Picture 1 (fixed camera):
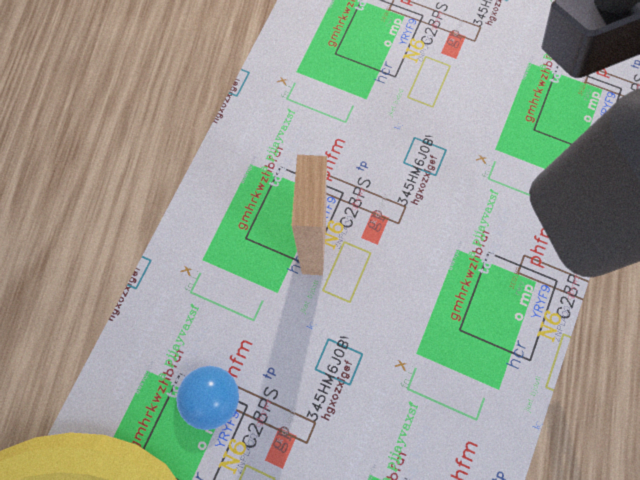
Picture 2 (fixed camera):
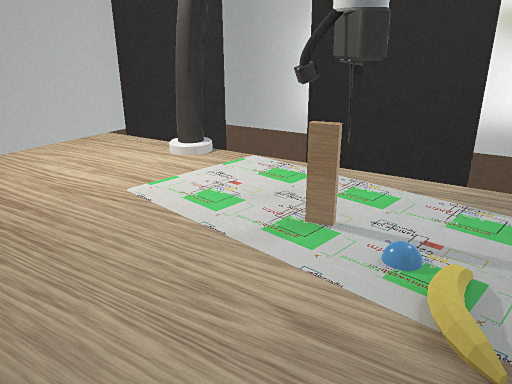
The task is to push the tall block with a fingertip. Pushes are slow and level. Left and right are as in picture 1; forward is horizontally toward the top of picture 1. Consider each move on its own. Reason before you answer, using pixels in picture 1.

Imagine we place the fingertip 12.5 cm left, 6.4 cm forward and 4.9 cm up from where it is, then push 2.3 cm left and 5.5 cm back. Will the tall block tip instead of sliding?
Center of mass: [312, 225]
Path: [355, 94] to [307, 197]
The push is 11.8 cm up, and the edge of the base is 1.3 cm past the center of mass.
Tipping takes table friction over about 0.1, and most tables have more.
Answer: Yes.

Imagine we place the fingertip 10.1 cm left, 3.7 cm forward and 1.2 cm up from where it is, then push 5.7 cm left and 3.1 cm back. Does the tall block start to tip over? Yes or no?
Center of mass: [312, 225]
Path: [394, 172] to [292, 226]
The push is 8.1 cm up, and the edge of the base is 0.8 cm past the center of mass.
Tipping takes table friction over about 0.1, and most tables have more.
Answer: Yes
